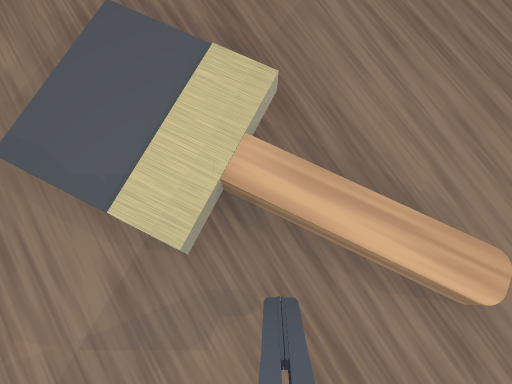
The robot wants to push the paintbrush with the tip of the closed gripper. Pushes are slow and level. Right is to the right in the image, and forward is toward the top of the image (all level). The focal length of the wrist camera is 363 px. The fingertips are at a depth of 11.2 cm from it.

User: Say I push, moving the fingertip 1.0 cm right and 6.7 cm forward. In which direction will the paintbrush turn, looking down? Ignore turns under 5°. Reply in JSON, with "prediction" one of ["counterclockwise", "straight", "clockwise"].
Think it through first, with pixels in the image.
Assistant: The push goes from (280, 302) to (304, 107).
In the image, it goes mostly up.
The center of mass is at (208, 149).
The push's line passes right of the center of mass.
Pushing up, right of the center of mass, turns it counterclockwise.
Answer: {"prediction": "counterclockwise"}

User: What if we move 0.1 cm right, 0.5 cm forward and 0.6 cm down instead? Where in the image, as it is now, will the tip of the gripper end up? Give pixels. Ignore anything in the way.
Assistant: (280, 284)

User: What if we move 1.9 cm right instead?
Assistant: (341, 302)
